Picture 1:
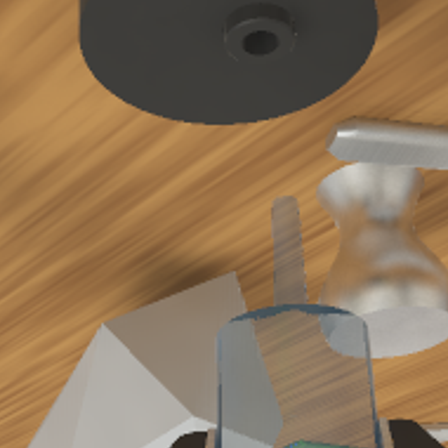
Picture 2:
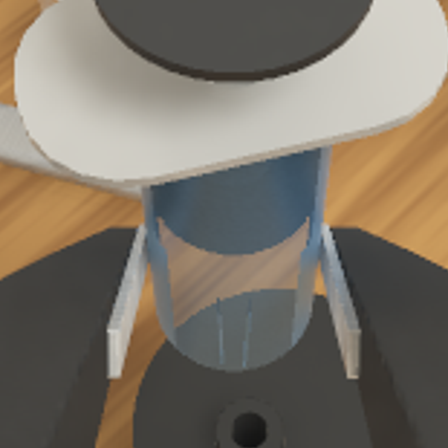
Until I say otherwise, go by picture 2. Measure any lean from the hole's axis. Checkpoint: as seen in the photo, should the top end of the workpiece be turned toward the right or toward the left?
left
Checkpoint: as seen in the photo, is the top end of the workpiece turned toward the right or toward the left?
right
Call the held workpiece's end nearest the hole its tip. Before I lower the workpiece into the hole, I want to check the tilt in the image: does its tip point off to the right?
No
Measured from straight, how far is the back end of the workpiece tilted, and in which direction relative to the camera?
2°, toward the camera
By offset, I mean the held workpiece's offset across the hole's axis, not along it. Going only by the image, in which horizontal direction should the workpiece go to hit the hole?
Rightward
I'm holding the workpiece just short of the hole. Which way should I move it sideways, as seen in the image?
Right.
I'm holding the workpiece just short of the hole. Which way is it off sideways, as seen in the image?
Left.
